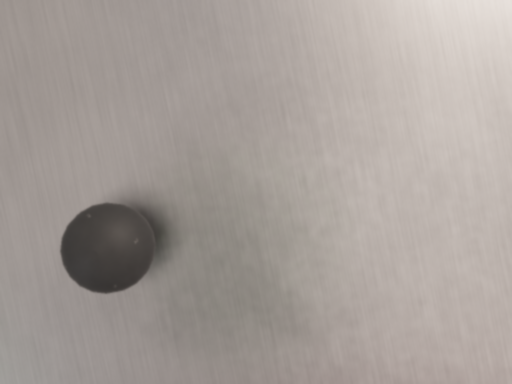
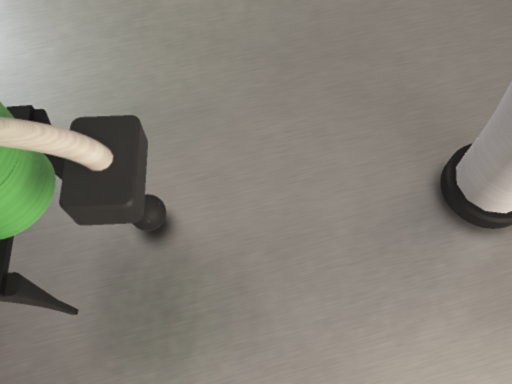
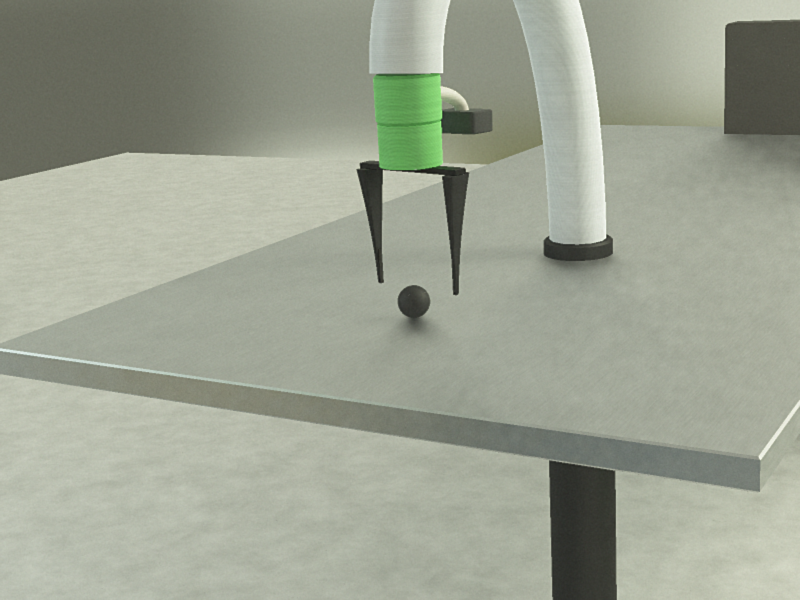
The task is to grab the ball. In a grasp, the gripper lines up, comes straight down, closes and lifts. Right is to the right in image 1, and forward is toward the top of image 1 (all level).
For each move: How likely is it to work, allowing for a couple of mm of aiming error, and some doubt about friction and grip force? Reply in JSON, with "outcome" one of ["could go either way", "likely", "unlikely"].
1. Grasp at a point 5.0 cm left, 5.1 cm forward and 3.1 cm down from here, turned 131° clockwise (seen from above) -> {"outcome": "likely"}
